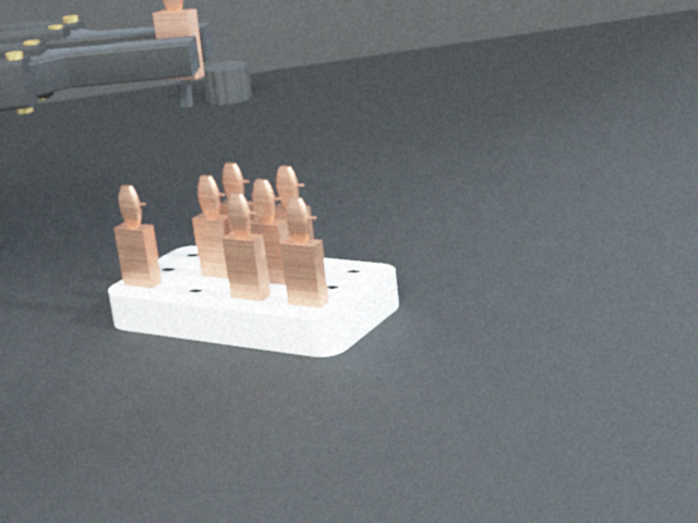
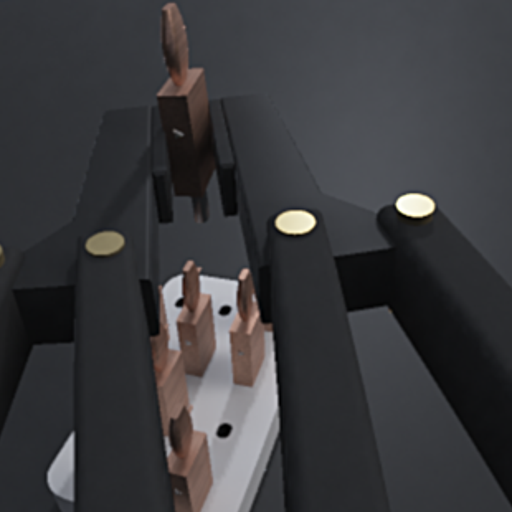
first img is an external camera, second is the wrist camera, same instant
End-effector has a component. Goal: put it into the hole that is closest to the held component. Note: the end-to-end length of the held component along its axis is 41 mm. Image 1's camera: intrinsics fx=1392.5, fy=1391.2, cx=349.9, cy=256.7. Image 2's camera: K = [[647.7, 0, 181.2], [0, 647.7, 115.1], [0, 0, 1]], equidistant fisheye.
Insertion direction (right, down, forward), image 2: [0.10, 0.90, 0.42]
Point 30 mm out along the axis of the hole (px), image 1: [181, 198]
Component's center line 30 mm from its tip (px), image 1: [173, 3]
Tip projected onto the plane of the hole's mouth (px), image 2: [222, 411]
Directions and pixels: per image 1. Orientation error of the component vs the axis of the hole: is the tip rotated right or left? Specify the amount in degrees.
Left, 1 deg
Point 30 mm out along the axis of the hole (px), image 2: [215, 344]
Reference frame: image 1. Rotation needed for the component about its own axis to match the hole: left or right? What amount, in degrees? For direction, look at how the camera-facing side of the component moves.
Left, 6 deg
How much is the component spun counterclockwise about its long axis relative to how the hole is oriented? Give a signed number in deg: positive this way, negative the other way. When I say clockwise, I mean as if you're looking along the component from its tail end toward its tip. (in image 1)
6
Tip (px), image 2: [202, 217]
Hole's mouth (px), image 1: [195, 290]
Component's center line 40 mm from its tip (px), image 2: [169, 11]
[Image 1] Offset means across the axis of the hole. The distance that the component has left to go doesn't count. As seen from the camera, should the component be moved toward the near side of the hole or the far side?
far
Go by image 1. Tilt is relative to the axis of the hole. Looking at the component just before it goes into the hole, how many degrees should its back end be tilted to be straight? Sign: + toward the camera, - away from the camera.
+2°
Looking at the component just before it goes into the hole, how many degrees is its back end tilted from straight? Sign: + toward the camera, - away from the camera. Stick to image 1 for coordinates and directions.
-2°
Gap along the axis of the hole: 58 mm
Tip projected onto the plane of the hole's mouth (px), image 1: [214, 289]
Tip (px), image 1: [186, 106]
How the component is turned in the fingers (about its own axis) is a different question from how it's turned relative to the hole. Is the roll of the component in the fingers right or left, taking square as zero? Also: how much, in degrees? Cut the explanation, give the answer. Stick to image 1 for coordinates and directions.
Left, 18 deg
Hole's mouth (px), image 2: [224, 430]
